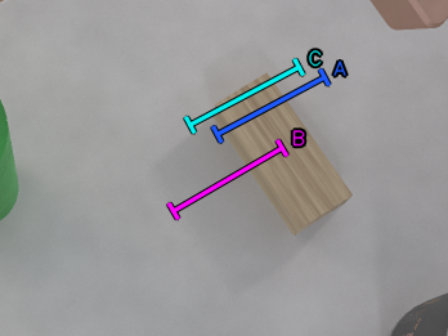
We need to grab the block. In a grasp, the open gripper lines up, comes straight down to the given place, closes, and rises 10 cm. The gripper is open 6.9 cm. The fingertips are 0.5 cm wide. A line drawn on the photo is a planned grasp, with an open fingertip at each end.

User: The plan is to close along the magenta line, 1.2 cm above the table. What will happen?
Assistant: A finger hits the block on the way in.
